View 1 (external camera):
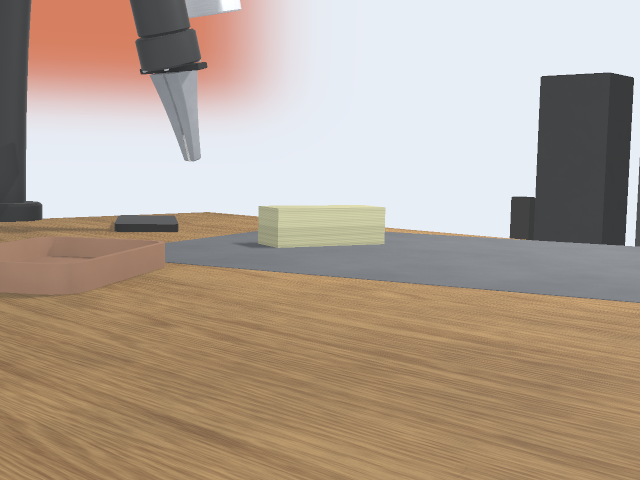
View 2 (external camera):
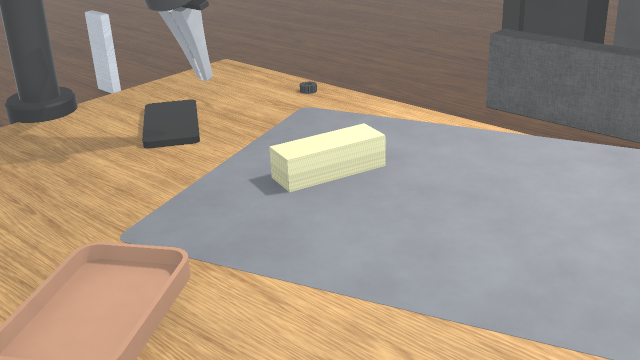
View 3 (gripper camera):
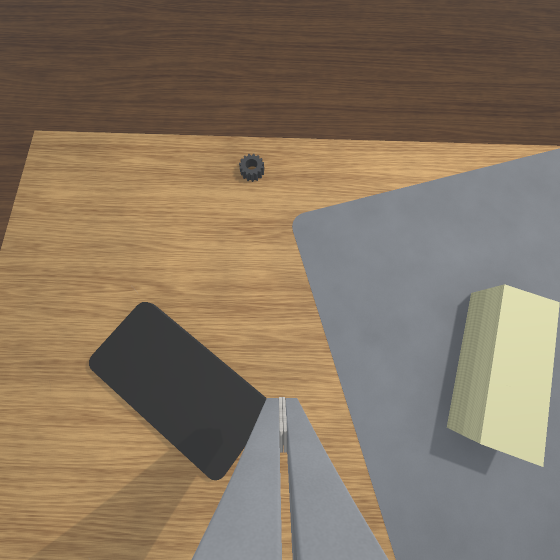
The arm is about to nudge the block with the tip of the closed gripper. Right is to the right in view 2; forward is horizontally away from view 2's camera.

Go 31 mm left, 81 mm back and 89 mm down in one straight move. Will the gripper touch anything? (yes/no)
yes
